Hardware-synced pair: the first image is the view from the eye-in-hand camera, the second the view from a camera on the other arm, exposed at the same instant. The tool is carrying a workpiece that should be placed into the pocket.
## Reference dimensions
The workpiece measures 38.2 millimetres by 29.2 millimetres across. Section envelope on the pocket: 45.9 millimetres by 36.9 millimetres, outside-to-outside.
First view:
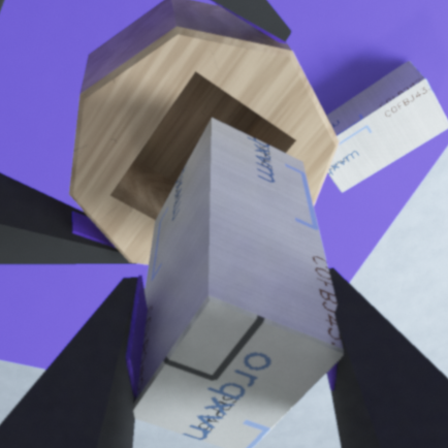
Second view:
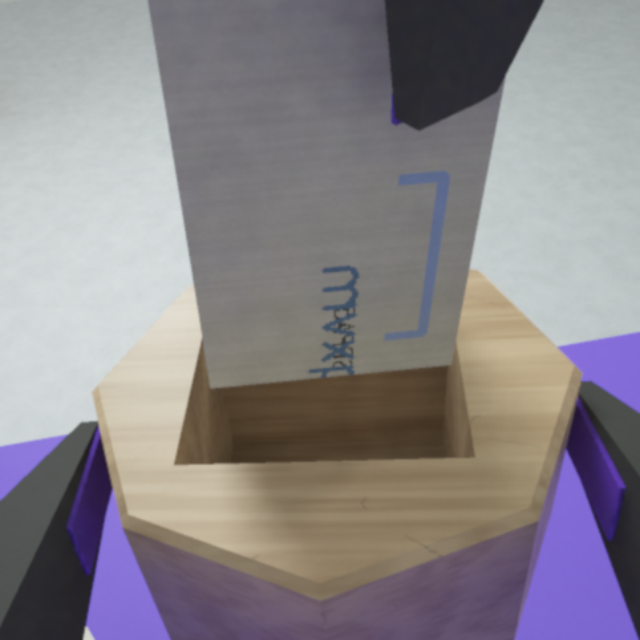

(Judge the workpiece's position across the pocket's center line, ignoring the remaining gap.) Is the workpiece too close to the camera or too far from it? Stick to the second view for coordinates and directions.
Too far
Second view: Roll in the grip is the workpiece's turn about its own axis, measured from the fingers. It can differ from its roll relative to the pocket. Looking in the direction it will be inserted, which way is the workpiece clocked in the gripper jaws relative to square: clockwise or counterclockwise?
Clockwise
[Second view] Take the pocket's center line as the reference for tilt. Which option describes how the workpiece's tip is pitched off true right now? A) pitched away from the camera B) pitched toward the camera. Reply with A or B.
A
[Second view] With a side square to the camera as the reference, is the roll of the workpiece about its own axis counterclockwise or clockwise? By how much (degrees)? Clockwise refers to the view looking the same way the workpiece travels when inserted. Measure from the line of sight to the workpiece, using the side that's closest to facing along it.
8° counterclockwise
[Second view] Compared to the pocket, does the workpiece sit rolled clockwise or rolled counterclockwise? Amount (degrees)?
9° counterclockwise
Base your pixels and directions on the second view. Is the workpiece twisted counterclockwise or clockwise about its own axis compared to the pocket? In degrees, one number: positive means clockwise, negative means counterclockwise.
-9
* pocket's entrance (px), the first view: [201, 168]
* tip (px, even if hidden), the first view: [225, 191]
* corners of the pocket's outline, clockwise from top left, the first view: [195, 71], [296, 140], [205, 247], [109, 195]
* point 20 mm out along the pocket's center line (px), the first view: [207, 202]
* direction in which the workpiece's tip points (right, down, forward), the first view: [0.05, -0.63, 0.77]
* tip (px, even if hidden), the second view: [319, 317]
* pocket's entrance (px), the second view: [323, 379]
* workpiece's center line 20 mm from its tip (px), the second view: [319, 218]
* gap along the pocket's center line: 7 mm
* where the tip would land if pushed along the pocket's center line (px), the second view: [322, 349]
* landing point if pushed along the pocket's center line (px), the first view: [222, 180]
